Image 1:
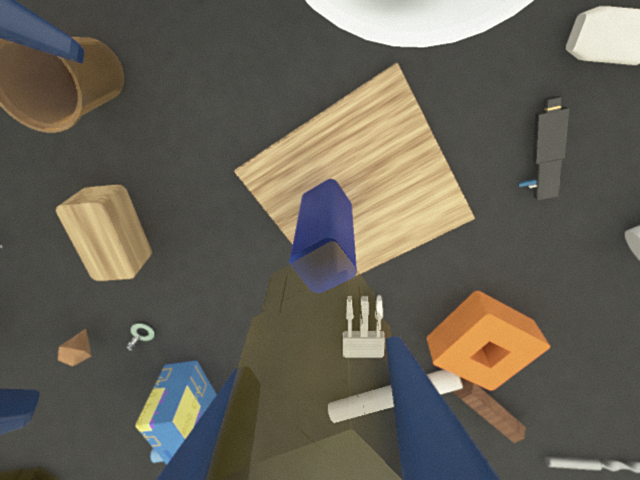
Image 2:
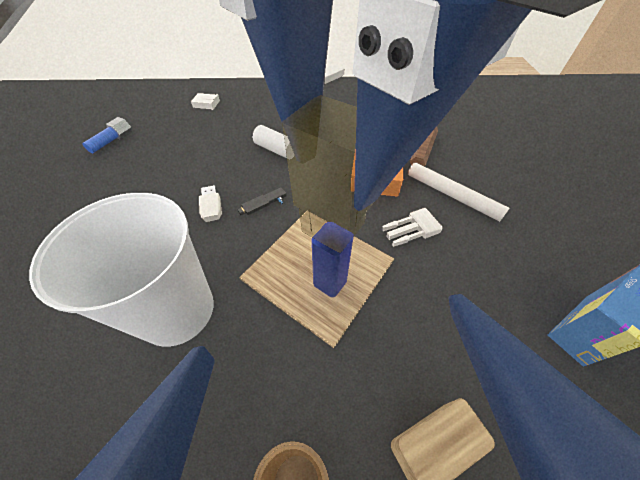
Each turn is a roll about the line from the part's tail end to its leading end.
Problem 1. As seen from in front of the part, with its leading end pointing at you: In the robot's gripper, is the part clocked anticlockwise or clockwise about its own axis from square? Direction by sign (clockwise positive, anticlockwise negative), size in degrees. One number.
15
